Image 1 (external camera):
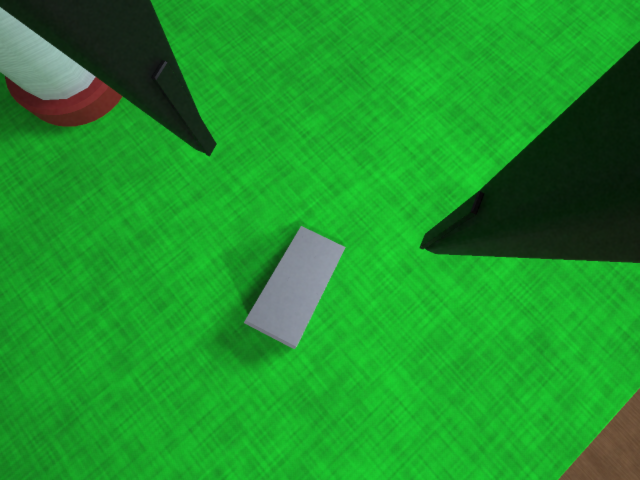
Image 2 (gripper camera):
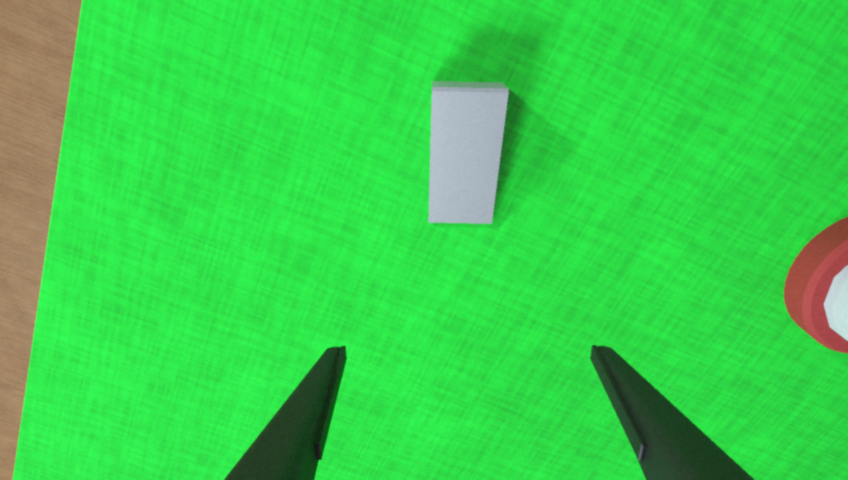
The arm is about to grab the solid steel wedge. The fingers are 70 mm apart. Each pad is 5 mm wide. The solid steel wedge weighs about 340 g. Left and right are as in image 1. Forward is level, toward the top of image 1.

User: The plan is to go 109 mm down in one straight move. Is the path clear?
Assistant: Yes.
